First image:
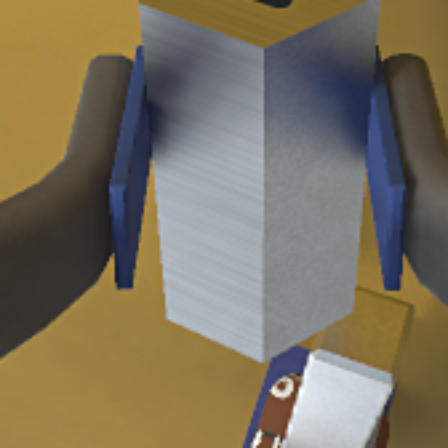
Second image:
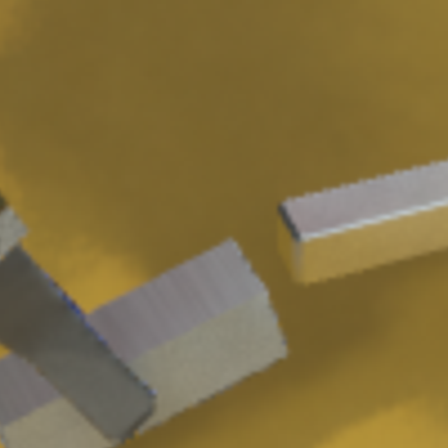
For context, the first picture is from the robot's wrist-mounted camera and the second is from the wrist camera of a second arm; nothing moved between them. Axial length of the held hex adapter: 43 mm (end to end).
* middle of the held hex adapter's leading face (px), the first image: (257, 271)
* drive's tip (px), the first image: (364, 327)
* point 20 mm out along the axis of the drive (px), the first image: (394, 250)
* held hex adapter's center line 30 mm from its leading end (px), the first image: (256, 65)
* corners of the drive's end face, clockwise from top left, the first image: (339, 282), (409, 306), (391, 375), (318, 349)
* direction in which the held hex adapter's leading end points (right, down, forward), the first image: [0.02, 0.74, 0.68]
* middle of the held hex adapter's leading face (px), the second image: (256, 301)
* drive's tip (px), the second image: (285, 245)
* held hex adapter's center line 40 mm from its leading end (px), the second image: (16, 426)
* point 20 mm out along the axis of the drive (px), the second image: (161, 276)
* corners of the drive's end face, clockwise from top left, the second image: (276, 208), (294, 240), (294, 281), (277, 249)
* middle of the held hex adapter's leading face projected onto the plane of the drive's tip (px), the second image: (313, 287)
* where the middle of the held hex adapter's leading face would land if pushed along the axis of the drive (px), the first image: (251, 305)
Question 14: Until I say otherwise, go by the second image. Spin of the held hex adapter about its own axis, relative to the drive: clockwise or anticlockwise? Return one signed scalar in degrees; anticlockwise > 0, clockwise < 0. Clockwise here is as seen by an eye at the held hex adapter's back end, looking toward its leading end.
-9.4
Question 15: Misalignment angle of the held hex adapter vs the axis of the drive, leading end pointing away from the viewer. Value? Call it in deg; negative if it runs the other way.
-1.4
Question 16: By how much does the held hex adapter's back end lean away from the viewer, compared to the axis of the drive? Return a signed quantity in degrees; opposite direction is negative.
+1.4
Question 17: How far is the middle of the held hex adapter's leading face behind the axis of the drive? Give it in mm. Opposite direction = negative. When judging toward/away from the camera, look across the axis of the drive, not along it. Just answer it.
-10
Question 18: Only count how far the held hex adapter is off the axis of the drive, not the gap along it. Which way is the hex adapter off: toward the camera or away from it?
Toward the camera, 10 mm.
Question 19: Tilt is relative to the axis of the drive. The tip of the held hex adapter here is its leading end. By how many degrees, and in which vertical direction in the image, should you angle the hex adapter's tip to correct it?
12.6° down
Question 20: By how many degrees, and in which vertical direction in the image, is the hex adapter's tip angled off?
12.6° up
